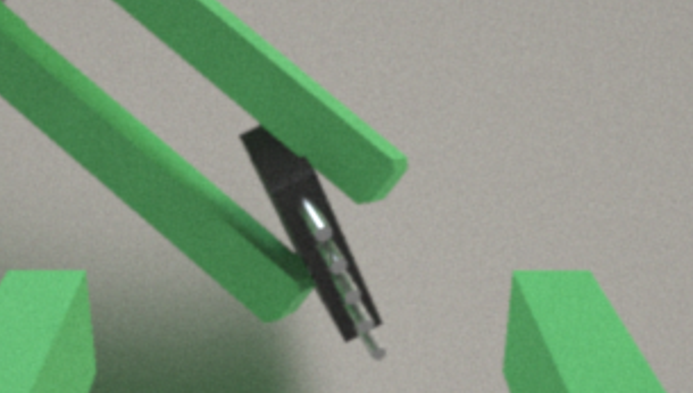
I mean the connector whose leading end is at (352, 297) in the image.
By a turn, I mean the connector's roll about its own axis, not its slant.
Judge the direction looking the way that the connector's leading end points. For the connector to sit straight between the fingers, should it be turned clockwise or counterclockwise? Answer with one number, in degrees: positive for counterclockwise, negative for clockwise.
-30
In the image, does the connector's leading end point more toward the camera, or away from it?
toward
